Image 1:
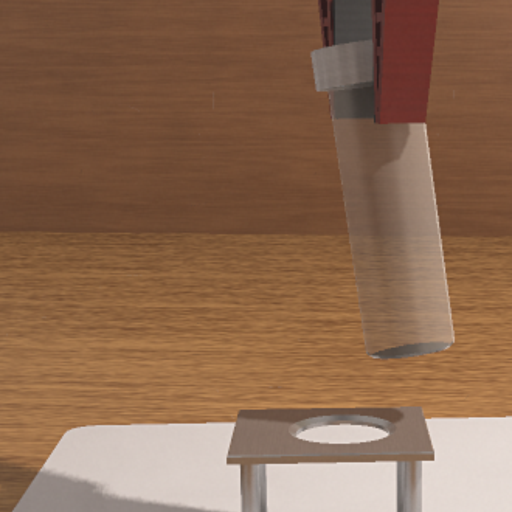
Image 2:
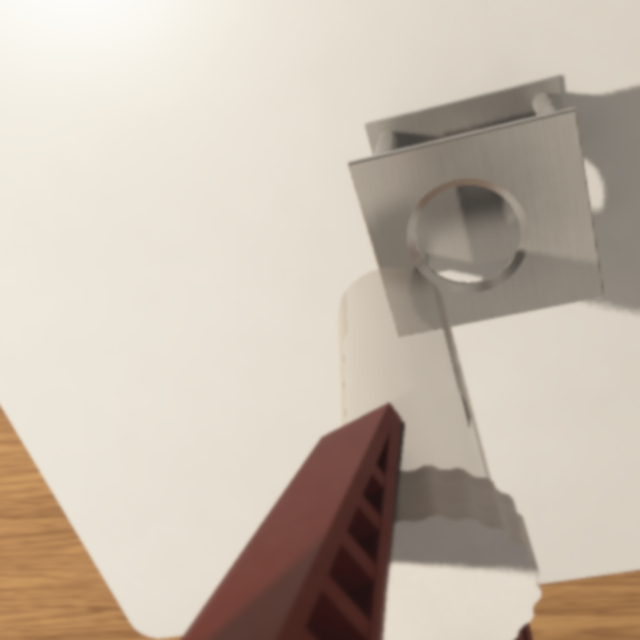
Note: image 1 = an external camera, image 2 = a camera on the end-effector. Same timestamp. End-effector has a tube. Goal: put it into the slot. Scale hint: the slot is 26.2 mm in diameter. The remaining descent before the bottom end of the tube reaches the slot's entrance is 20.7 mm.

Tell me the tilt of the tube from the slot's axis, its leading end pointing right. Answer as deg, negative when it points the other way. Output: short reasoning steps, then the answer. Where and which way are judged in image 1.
Leading end at (411, 350)
50 mm back along its center line: (386, 174)
If it were straight, that would be at (410, 172)
The difference has a component of 24.2 px left
At about 3.62 px/mm, that's 24.2 / 3.62 = 6.7 mm
Its tail end leans asin(6.7 / 50) = 8° that way, so its leading end points right
So: 8
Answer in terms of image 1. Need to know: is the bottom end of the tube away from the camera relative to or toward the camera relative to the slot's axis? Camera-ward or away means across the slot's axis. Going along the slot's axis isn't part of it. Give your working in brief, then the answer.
Image 1: leading end at (411, 350), slot at (342, 428)
Image 2: leading end at (391, 314), slot at (467, 237)
Let g be the gap along the axis, d the offset away from image 1's camera, and s the offset to the right in image 1
s ≈ 19.4 mm
In image 1 it looks 21.8 mm out along the axis: 0.96 g + 0.27 d - 0.01 s = 21.8
In image 2 it looks 17.3 mm out along the axis: 0.36 g + 0.92 d + 0.16 s = 17.3
Solving: g = 20.9 mm, d = 7.3 mm
So: Away
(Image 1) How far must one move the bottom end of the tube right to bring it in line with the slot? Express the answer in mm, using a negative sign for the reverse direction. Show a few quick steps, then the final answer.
Leading end at (411, 350), slot at (342, 428)
Gap along the axis ≈ 20.7 mm
Pushed straight in, it lands at (411, 421)
Its miss has a component of 68.6 px right
Scale that way ≈ 3.53 px/mm
Offset = 68.6 / 3.53 = 19.4 mm
So: -19.4
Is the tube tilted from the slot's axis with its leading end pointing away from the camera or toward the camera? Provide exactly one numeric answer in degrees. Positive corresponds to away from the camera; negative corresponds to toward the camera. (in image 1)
-3
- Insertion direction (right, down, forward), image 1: [0.00, 0.98, 0.20]
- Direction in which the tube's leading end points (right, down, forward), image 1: [0.14, 0.98, 0.15]
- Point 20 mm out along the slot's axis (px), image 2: (468, 270)
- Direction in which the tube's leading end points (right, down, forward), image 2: [-0.08, -0.51, 0.86]
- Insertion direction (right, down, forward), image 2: [0.07, -0.49, 0.87]
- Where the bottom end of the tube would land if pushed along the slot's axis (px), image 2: (397, 278)
